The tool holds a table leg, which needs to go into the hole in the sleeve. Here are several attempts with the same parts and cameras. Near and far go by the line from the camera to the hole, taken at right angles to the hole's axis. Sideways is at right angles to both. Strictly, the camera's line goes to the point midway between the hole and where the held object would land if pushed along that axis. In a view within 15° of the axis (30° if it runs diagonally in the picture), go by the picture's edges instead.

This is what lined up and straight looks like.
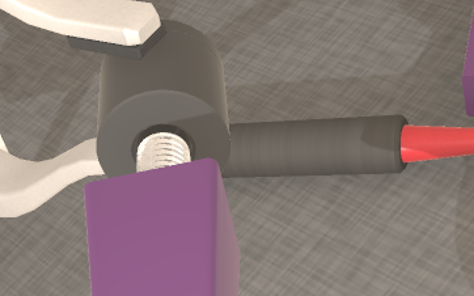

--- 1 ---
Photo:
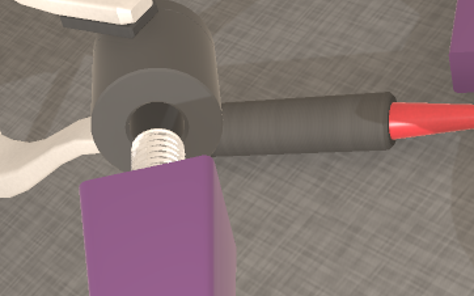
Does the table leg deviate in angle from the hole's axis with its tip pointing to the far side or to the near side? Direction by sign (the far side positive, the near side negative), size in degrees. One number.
0
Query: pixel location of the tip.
(157, 149)
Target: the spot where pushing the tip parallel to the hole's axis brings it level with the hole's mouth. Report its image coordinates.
(157, 128)
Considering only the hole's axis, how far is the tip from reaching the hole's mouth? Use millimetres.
6.5 mm

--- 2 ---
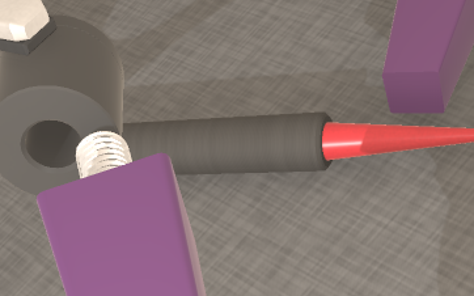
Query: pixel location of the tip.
(101, 152)
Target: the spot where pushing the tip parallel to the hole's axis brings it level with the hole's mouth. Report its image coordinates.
(102, 146)
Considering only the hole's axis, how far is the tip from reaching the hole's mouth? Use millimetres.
1.7 mm

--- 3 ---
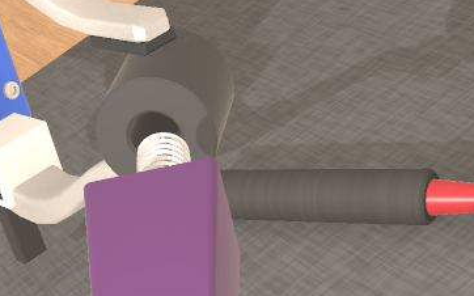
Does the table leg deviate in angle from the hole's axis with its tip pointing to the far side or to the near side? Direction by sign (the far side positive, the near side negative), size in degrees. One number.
-3
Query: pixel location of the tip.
(163, 153)
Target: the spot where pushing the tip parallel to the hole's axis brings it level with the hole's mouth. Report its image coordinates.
(177, 120)
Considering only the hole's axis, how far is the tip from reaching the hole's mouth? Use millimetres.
13.4 mm

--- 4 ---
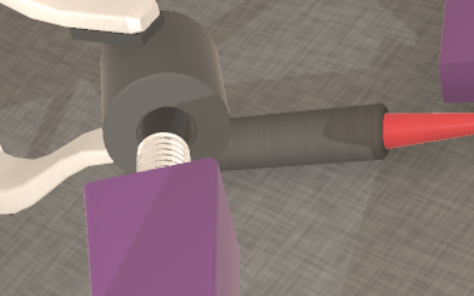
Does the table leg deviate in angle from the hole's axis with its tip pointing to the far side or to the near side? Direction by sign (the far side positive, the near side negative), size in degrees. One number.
-1
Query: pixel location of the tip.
(163, 153)
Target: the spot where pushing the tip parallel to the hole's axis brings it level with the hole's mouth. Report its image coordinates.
(160, 122)
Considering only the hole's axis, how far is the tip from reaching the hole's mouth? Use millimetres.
10.1 mm

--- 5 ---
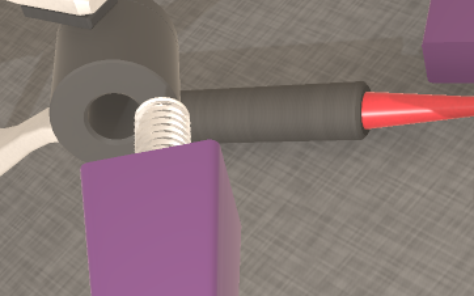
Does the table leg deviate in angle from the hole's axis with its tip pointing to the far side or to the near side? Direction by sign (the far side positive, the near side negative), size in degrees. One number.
-6
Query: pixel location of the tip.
(162, 117)
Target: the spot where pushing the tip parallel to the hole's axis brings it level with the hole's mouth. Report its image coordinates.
(161, 85)
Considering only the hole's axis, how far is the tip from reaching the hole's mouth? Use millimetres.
9.2 mm

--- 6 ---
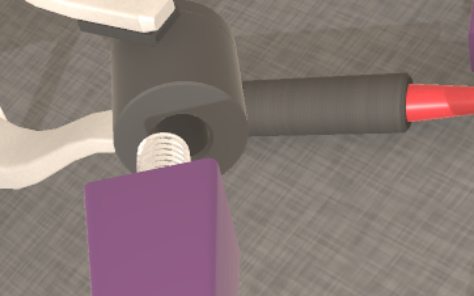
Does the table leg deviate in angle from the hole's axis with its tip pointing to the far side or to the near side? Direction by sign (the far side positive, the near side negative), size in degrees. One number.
6
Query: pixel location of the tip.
(163, 153)
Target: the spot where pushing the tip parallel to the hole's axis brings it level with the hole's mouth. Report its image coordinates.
(163, 149)
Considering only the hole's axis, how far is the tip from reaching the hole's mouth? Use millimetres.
1.0 mm

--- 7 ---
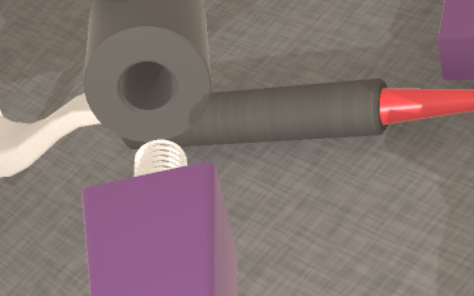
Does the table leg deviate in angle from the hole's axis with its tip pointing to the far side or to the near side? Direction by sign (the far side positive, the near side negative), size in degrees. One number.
0
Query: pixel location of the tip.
(160, 161)
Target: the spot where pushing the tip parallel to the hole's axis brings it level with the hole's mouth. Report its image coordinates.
(159, 107)
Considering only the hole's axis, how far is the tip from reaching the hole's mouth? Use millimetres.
17.8 mm
